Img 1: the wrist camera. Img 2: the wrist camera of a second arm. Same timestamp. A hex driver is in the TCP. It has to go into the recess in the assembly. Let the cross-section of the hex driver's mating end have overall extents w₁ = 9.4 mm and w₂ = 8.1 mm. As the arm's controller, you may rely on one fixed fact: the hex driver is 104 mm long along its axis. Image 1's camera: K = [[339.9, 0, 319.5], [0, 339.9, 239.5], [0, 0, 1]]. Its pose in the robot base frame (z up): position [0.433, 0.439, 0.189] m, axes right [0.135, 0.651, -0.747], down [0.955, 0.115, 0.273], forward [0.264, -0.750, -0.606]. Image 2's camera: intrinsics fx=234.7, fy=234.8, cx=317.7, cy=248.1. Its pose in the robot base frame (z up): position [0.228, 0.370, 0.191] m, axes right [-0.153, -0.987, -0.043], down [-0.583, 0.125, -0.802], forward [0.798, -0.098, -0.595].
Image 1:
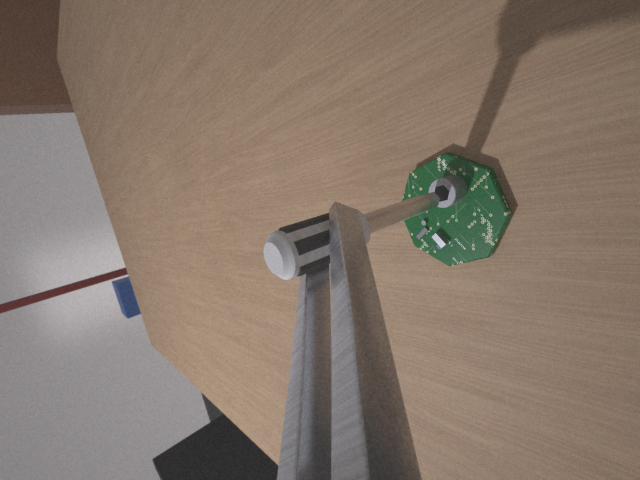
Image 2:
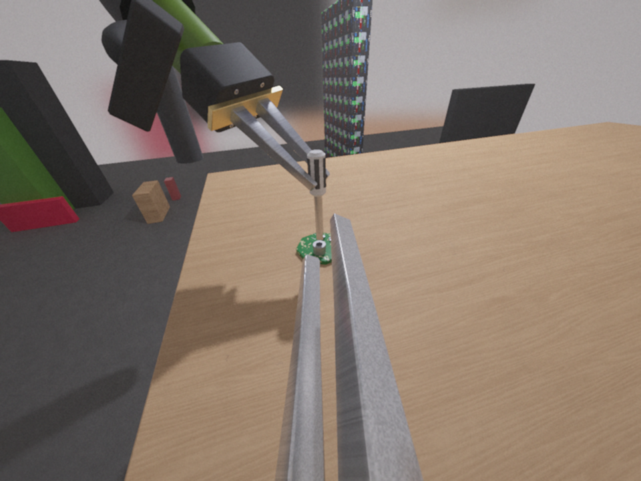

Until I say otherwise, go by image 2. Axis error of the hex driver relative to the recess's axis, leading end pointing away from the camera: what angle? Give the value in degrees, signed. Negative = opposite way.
0
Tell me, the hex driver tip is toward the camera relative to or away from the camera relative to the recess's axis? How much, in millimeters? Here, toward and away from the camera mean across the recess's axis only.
2.4 mm away
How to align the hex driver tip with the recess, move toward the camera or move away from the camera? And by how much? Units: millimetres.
2.4 mm toward
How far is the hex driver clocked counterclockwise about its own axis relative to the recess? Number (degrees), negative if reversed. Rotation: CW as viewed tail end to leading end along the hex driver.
0
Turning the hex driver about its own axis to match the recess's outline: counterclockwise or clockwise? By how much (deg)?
0°
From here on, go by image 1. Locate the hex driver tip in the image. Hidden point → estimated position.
(432, 199)
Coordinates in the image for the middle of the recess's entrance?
(441, 193)
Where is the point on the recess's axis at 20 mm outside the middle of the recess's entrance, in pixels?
(420, 200)
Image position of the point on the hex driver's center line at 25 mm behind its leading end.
(405, 209)
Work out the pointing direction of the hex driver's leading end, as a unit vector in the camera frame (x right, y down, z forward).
[0.75, -0.27, 0.61]
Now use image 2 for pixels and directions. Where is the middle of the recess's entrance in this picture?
(319, 244)
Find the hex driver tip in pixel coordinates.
(320, 238)
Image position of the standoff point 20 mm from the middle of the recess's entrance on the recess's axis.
(318, 230)
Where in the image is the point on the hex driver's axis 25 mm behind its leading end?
(319, 221)
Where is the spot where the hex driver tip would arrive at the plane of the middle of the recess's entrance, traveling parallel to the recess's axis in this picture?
(320, 242)
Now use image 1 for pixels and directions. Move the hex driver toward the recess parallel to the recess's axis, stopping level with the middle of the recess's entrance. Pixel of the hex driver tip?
(438, 197)
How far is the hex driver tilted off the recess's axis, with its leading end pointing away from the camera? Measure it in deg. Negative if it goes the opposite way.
0
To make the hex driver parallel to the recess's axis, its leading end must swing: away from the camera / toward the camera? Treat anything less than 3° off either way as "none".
none
